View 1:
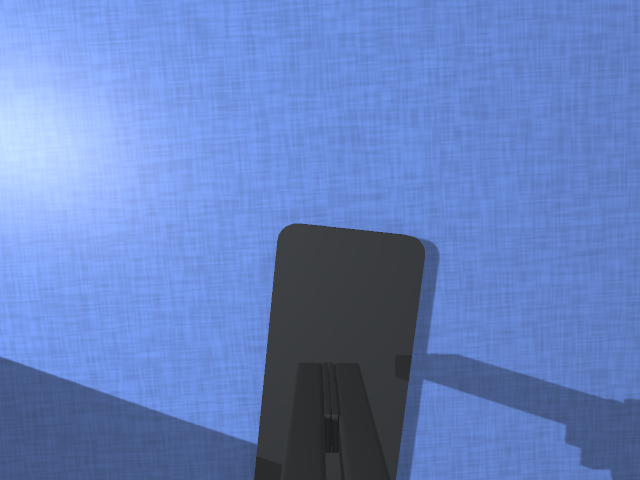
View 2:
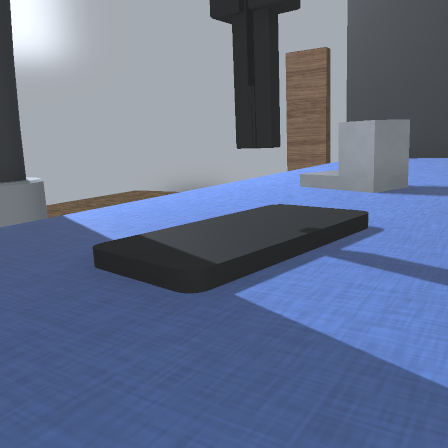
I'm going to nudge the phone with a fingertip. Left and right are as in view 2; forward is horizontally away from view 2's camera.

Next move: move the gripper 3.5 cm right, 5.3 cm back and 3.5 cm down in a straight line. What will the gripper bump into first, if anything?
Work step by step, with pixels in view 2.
Path of the gripper's tip: (258, 148) to (337, 218)
Height above the table: 5.3 cm to 1.8 cm
Nothing is in the way.
Answer: Nothing
